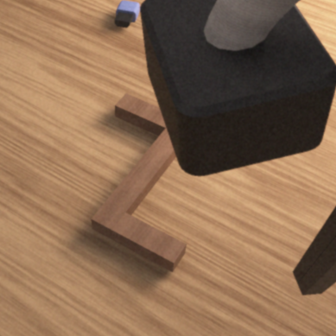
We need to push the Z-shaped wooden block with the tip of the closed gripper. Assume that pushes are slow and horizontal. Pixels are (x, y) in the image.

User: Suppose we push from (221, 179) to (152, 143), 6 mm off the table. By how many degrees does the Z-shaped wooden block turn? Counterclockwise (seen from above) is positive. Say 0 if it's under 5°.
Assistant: 18
